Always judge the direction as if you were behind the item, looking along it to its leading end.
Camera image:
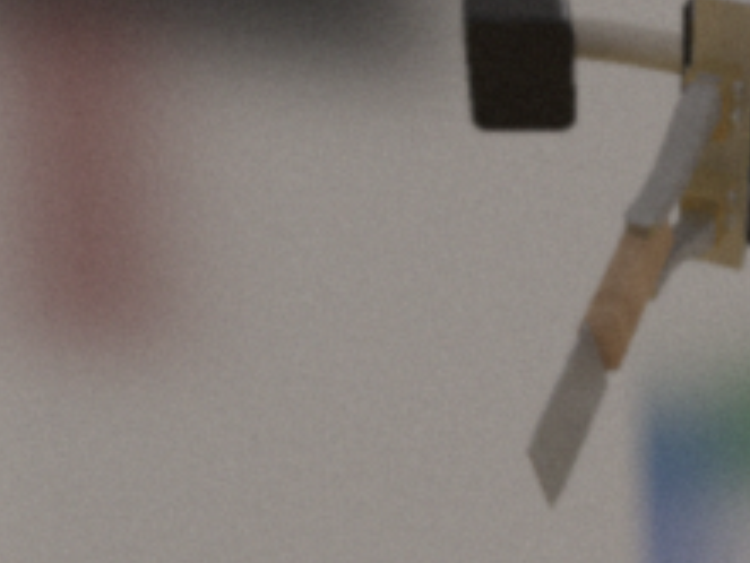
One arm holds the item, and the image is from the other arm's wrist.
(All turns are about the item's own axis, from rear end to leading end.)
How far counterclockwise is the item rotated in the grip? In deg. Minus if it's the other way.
-16
